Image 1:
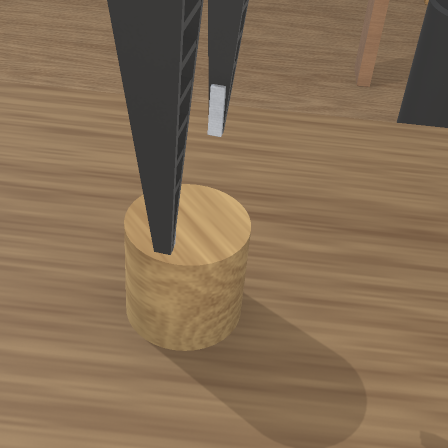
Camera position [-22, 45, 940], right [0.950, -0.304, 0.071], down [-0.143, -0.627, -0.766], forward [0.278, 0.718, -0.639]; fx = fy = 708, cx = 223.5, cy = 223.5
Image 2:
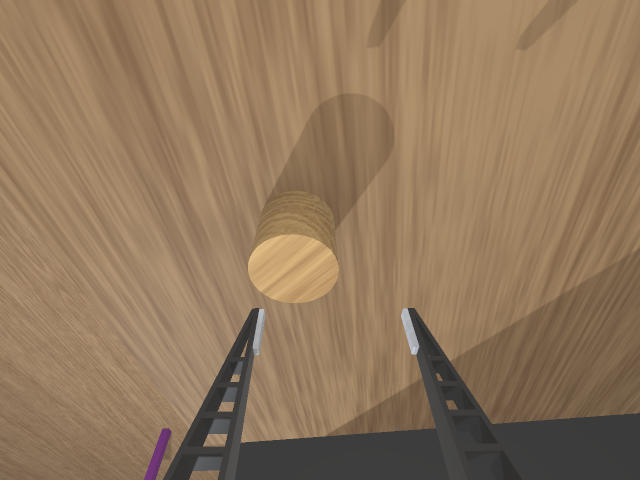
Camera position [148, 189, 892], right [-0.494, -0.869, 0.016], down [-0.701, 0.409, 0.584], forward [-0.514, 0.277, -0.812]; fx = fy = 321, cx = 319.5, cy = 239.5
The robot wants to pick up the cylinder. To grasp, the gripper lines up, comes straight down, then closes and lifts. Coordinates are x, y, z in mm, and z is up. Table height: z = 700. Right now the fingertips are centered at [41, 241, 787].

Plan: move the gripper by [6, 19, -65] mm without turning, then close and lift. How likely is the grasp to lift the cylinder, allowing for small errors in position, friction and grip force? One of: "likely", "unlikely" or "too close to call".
likely

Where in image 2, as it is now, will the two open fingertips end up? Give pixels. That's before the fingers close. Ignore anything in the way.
[247, 240] and [349, 240]

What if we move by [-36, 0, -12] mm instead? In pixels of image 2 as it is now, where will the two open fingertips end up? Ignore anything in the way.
[304, 333] and [419, 333]

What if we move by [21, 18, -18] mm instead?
[217, 272] and [346, 272]
